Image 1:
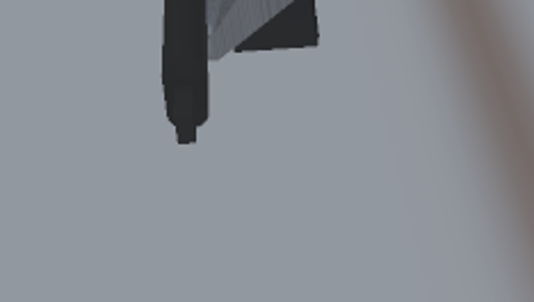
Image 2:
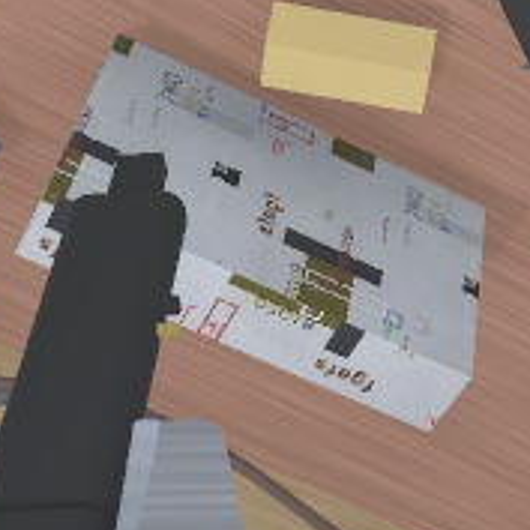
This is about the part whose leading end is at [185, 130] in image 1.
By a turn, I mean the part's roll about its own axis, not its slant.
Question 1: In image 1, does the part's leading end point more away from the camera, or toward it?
Toward
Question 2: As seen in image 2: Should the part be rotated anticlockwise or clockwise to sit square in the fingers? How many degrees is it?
Clockwise, 4°
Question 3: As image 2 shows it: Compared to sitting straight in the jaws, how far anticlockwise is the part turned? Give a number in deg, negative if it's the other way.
+4
